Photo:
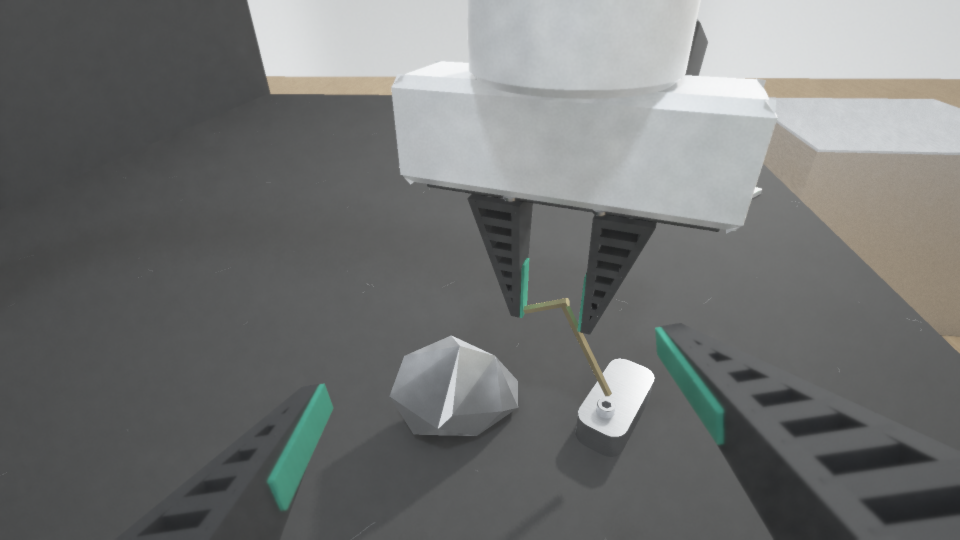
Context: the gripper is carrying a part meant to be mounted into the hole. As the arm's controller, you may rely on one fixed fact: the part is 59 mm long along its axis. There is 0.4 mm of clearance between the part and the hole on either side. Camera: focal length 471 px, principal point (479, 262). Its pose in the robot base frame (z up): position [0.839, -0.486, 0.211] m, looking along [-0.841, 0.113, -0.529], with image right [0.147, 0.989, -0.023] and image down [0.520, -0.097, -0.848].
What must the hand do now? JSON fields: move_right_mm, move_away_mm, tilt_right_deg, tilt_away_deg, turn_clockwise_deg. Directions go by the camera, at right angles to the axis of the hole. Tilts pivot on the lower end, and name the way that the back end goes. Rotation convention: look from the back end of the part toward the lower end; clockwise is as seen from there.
{"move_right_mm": 0.0, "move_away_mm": 3.4, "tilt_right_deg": 27, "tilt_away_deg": 1, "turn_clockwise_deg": 13}
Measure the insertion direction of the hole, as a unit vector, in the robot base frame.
[0.00, 0.00, -1.00]
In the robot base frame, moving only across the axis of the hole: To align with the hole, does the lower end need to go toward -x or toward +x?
-x
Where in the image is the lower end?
(608, 394)
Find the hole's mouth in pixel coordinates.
(606, 404)
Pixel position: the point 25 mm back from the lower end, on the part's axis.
(589, 356)
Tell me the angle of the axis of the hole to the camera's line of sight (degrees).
43
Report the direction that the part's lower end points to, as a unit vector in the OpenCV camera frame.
[0.45, 0.82, 0.35]
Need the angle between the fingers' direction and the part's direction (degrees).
27
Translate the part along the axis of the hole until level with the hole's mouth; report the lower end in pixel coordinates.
(605, 409)
